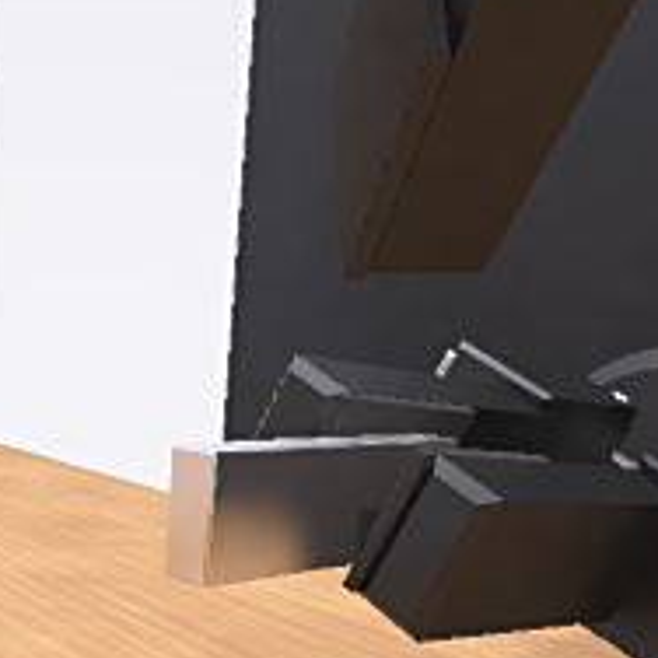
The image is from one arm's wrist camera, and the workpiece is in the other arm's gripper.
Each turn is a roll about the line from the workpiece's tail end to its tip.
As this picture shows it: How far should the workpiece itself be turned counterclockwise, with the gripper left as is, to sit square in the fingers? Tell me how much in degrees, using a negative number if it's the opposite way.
-24
